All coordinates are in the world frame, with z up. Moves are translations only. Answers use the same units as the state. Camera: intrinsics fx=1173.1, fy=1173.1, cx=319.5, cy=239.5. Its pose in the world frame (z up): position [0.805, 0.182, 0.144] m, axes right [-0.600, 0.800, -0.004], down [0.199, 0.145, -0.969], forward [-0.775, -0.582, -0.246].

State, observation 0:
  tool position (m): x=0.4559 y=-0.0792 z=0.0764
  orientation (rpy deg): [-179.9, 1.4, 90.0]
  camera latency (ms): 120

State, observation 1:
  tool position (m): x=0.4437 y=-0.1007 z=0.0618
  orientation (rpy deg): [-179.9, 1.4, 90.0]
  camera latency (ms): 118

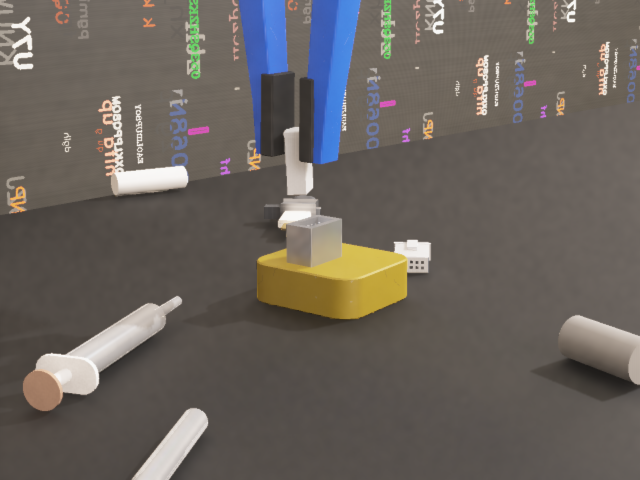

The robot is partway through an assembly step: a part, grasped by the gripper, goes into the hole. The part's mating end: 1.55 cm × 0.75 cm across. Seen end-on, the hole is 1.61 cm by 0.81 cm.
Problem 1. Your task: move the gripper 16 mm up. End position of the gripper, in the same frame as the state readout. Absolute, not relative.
x=0.4437 y=-0.1007 z=0.0778

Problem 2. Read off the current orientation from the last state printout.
[-179.9, 1.4, 90.0]

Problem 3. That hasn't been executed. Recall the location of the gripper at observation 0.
x=0.4559 y=-0.0792 z=0.0764
